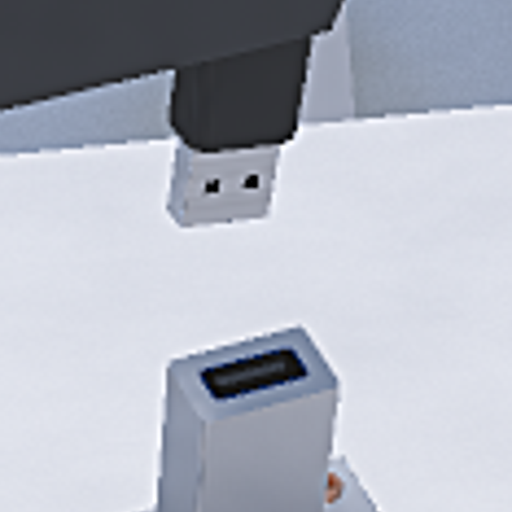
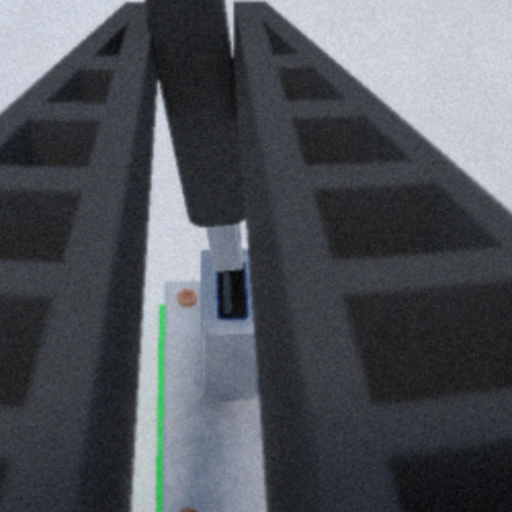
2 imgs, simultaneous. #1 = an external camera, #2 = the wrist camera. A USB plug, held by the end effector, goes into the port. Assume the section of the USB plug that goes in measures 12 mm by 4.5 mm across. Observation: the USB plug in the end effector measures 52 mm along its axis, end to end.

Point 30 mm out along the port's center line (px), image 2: (237, 203)
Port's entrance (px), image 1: (253, 373)
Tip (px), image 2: (227, 242)
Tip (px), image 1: (217, 214)
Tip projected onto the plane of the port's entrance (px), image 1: (202, 376)
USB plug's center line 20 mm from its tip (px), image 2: (212, 154)

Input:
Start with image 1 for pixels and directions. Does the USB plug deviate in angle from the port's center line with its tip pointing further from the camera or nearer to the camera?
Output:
Nearer

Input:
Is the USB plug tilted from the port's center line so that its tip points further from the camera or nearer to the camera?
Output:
Nearer
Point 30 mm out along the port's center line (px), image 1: (271, 199)
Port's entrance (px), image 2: (231, 290)
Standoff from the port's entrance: 2.80 cm
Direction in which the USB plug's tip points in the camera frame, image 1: [-0.11, 0.84, 0.54]
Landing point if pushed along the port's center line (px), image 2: (223, 318)

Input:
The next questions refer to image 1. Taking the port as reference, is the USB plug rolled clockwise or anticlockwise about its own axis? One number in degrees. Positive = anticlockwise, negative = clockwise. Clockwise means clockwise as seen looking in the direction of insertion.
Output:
0

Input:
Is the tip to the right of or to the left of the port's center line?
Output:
Left

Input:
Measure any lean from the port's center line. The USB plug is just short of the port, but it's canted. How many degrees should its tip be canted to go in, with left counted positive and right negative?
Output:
-4°

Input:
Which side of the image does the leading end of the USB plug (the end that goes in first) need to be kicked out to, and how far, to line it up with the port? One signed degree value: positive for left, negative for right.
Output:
-4°
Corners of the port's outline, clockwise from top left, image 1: (200, 372), (289, 348), (307, 375), (217, 399)
